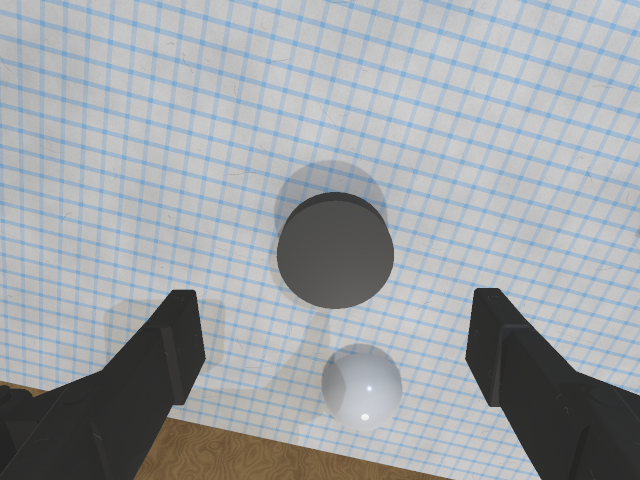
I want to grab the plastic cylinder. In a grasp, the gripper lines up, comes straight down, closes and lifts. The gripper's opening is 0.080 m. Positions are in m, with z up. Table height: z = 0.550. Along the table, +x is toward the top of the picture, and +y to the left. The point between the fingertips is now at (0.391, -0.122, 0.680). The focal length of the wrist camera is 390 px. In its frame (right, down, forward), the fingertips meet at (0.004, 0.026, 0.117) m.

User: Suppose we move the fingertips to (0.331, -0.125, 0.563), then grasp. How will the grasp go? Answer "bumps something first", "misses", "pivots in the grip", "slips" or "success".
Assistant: slips

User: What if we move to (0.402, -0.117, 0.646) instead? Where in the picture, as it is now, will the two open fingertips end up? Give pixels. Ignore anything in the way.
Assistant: (213, 249) and (428, 247)

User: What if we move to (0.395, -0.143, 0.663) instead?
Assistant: (275, 287) and (516, 286)

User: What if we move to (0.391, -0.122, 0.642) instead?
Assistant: (231, 271) and (436, 270)

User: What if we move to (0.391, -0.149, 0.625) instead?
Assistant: (302, 255) and (489, 254)
